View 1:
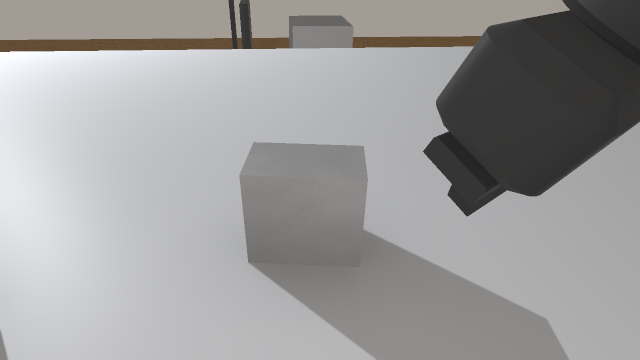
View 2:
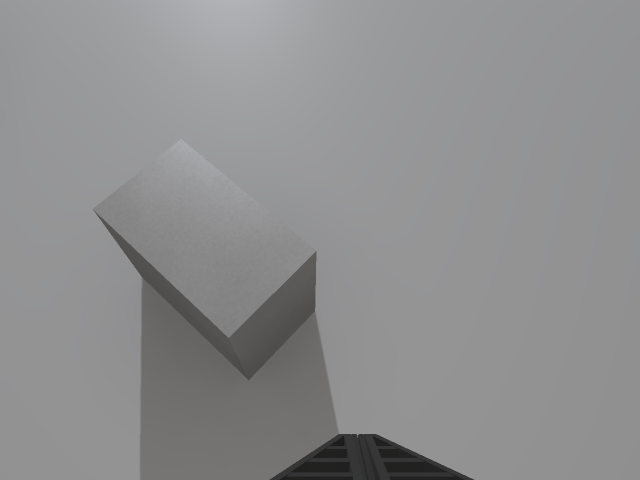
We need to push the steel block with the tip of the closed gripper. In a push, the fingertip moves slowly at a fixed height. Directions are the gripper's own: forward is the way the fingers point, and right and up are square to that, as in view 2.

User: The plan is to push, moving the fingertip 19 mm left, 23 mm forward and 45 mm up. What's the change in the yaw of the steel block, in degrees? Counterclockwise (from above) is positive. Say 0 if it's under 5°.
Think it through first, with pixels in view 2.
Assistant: The push goes from [357, 459] to [276, 249].
In view 2, it goes mostly up.
The center of mass is at [216, 265]. Projected to the push's height, it's at [209, 245].
The push's line passes right of the center of mass.
Pushing up, right of the center of mass, turns it counterclockwise.
Answer: 19
